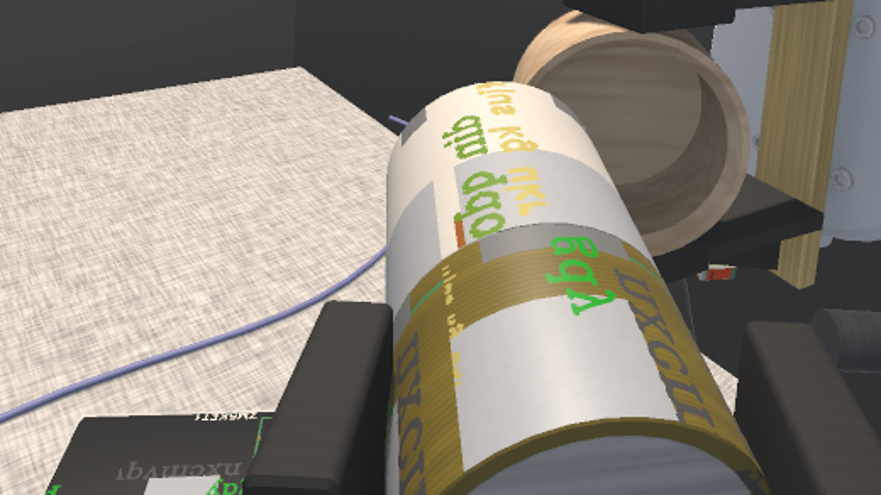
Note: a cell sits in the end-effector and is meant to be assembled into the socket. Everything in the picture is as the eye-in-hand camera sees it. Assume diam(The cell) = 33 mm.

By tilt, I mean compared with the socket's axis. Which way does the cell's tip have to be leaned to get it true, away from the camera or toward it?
Away

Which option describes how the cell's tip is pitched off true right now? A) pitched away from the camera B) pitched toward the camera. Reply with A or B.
B

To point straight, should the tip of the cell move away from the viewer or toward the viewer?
away

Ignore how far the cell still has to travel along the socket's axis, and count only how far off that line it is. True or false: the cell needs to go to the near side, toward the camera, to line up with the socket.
False

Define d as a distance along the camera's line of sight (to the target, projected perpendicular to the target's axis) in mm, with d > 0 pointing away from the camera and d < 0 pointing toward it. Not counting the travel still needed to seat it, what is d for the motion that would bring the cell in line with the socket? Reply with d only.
2.9

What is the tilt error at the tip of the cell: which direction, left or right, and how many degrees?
Left, 9.9°

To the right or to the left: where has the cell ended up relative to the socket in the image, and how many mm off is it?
To the left, 22.8 mm
